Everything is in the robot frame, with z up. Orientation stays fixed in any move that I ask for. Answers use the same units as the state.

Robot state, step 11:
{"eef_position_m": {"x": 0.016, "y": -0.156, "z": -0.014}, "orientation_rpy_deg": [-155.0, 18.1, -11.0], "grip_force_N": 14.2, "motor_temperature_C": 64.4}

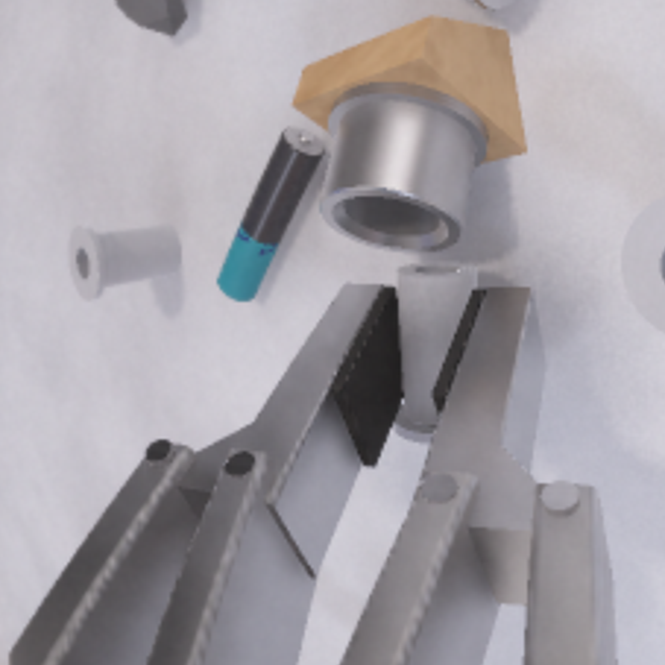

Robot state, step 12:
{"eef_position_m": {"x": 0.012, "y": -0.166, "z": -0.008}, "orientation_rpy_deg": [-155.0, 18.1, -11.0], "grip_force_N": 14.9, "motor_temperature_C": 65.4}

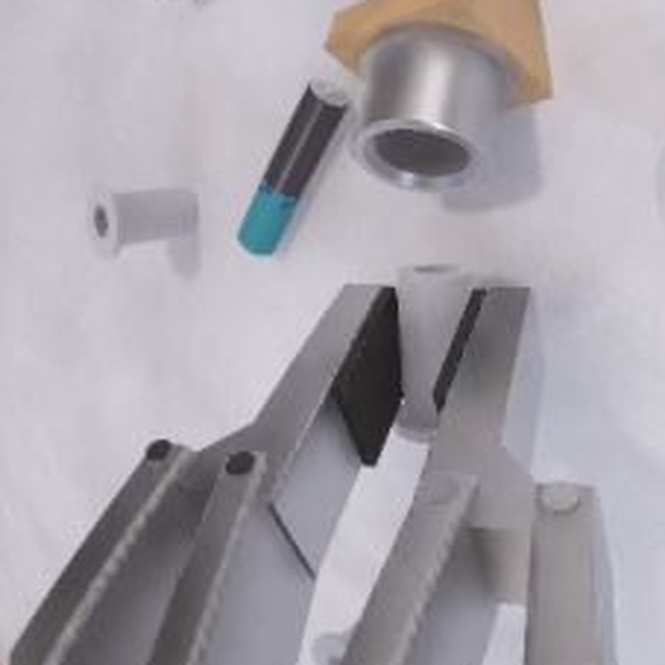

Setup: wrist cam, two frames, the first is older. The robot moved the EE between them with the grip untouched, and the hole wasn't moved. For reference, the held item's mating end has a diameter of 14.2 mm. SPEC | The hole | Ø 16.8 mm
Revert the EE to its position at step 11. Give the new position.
{"x": 0.016, "y": -0.156, "z": -0.014}

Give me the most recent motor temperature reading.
65.4 C
